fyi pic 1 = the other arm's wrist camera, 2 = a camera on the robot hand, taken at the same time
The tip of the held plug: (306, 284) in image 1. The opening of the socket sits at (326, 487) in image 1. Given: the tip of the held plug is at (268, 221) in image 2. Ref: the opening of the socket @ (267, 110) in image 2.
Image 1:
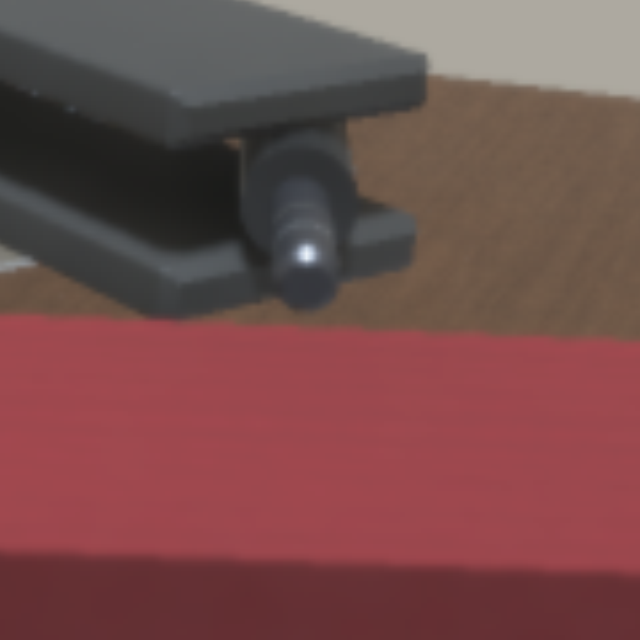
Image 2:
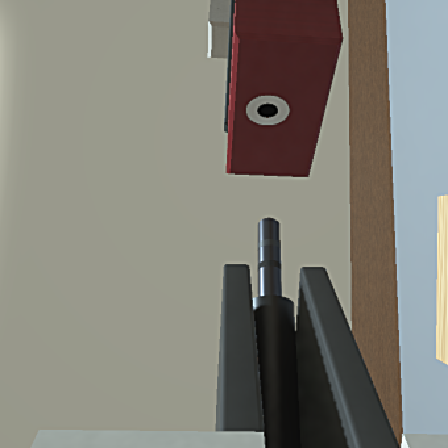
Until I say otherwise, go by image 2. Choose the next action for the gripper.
It's lined up and straight, so slide it straight in.

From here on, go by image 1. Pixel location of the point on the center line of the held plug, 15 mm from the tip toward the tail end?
(299, 199)

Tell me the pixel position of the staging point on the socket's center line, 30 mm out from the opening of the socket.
(303, 254)

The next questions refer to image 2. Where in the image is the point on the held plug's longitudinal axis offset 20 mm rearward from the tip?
(270, 347)

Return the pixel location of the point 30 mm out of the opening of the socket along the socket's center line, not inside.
(270, 251)

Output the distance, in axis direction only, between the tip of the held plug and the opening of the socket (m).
0.0246

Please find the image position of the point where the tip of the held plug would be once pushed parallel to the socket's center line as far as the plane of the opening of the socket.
(266, 110)

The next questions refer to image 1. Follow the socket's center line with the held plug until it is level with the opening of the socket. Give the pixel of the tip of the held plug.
(326, 483)
